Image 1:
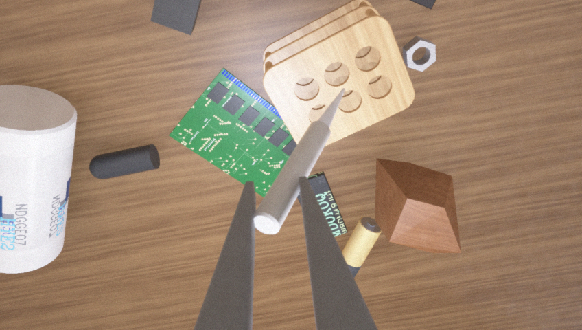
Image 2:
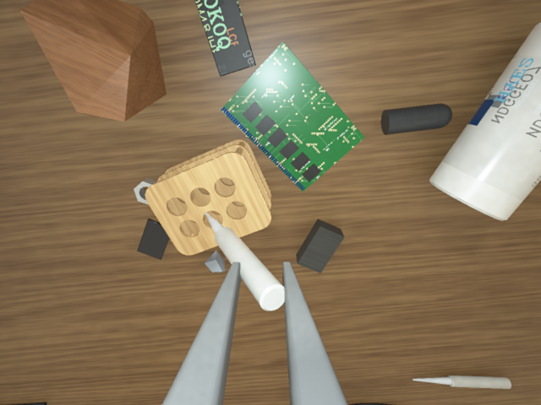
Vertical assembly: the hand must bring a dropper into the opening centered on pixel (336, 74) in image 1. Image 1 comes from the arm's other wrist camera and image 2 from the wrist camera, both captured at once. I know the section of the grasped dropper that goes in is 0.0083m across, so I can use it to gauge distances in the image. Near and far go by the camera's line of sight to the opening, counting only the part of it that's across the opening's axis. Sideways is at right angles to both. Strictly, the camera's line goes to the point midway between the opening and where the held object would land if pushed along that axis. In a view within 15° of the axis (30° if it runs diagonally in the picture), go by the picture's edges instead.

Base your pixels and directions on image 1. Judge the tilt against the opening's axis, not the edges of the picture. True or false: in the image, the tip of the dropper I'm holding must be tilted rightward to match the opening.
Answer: False
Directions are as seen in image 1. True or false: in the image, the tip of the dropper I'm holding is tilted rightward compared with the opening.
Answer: True
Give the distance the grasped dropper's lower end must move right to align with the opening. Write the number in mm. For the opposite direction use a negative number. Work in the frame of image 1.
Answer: -0.6
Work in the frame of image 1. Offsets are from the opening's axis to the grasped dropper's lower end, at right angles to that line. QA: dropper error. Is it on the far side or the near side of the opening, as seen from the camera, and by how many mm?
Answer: Far side, 8.2 mm
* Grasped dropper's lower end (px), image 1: (343, 89)
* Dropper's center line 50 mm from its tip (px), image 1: (316, 135)
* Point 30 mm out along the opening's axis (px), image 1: (344, 94)
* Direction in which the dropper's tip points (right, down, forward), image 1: [0.36, -0.60, 0.71]
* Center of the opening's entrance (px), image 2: (212, 219)
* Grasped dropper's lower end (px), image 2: (206, 213)
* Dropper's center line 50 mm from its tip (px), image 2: (226, 239)
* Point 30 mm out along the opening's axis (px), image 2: (205, 239)
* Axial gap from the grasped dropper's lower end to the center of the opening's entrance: 5.0 mm
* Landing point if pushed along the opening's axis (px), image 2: (207, 210)
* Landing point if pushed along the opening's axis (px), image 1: (342, 85)
